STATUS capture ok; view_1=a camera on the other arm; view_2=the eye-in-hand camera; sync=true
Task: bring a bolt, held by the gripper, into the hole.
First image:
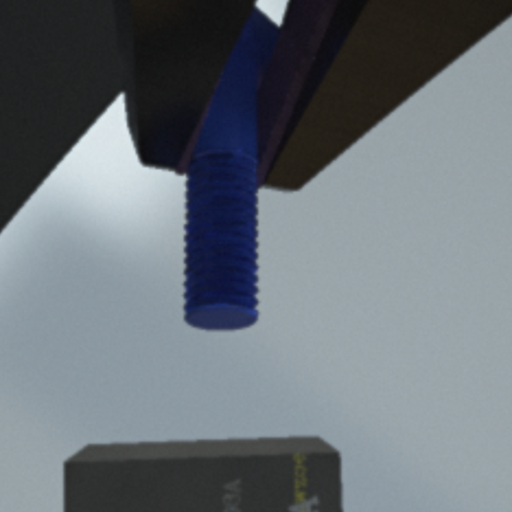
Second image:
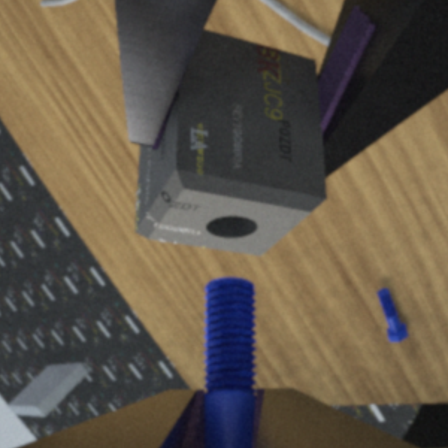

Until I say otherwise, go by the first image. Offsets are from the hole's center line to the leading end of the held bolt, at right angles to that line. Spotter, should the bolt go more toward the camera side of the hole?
No
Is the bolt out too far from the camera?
No
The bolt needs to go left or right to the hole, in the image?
Left
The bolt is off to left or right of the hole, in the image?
Right
